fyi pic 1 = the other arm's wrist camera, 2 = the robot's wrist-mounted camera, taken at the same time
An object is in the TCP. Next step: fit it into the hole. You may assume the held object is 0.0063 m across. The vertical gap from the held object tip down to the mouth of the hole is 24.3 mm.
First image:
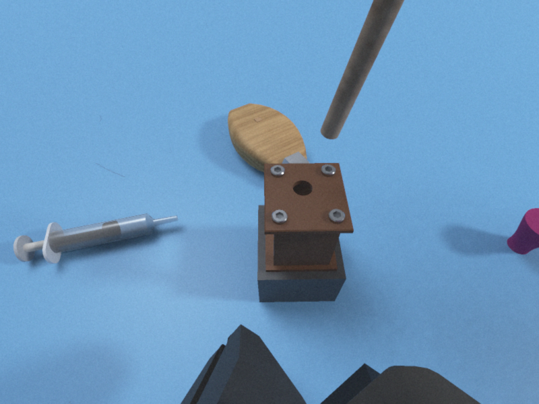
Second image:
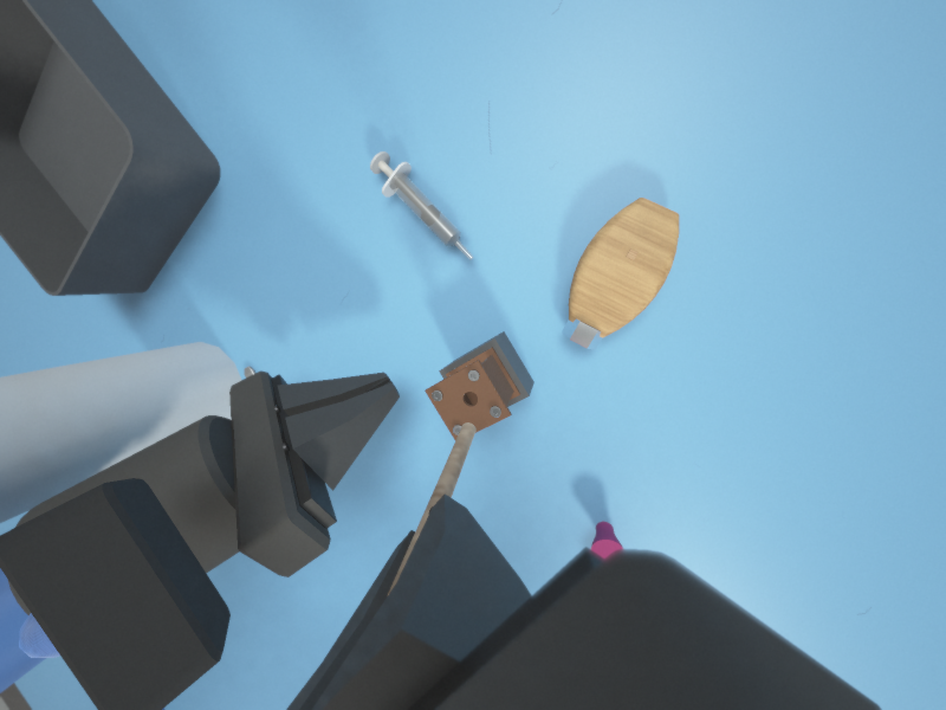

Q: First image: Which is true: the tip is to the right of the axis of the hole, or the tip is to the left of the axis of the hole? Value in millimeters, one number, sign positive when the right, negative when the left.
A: +6.1
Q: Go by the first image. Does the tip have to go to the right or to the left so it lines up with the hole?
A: left
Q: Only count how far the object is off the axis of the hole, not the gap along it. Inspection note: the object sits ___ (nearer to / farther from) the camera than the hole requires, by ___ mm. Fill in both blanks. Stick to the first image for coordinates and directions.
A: Farther from, 4.5 mm
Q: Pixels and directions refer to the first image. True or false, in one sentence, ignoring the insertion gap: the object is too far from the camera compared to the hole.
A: True, it is too far from the camera.
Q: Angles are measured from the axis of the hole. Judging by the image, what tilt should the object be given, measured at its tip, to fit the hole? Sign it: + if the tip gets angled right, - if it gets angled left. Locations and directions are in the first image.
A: 10°
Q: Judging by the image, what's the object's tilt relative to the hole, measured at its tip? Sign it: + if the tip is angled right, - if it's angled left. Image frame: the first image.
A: -10°
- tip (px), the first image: (328, 133)
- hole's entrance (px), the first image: (302, 187)
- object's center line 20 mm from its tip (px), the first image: (352, 80)
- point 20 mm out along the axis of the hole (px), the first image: (307, 149)
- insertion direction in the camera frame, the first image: [0.00, 0.60, 0.80]
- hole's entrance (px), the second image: (470, 399)
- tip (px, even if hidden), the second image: (469, 428)
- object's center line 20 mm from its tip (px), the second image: (457, 457)
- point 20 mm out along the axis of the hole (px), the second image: (458, 413)
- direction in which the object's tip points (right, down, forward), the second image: [0.22, -0.37, 0.90]
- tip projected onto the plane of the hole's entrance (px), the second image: (482, 408)
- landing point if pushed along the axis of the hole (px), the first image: (319, 181)
